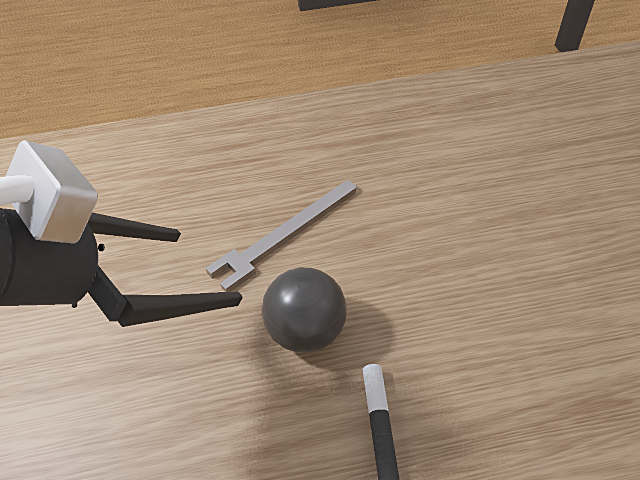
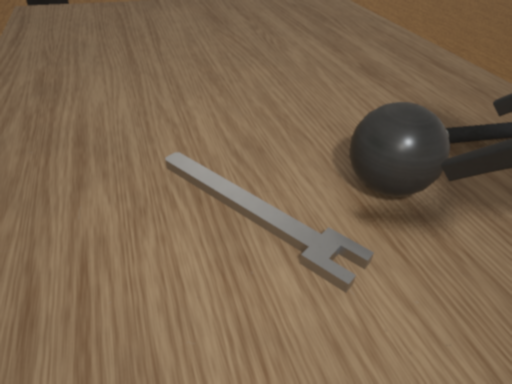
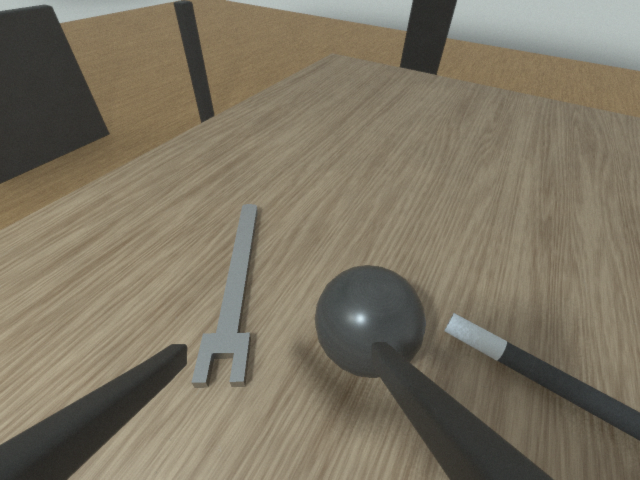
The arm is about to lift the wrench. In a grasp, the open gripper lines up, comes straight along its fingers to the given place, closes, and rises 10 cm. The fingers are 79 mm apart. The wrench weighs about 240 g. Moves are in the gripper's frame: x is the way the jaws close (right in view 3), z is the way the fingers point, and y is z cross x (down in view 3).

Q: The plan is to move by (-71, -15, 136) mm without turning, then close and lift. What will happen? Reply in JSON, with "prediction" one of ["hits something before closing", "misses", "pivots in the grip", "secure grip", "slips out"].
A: {"prediction": "secure grip"}
